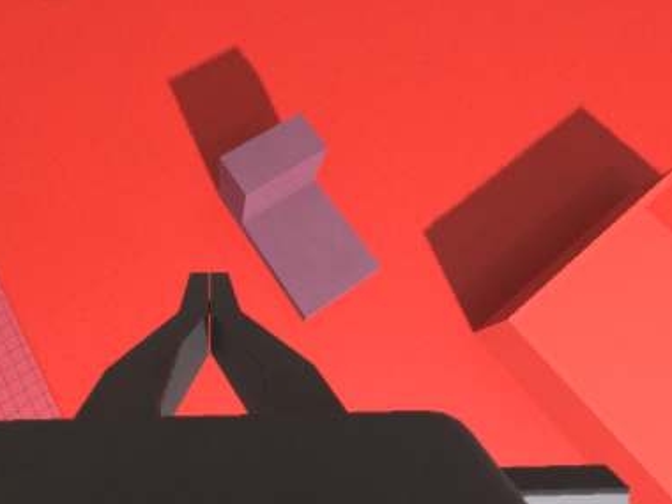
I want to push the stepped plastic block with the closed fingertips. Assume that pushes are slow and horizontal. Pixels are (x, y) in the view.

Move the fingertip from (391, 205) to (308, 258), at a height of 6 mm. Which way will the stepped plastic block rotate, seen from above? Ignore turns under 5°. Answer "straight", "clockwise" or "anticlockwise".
clockwise
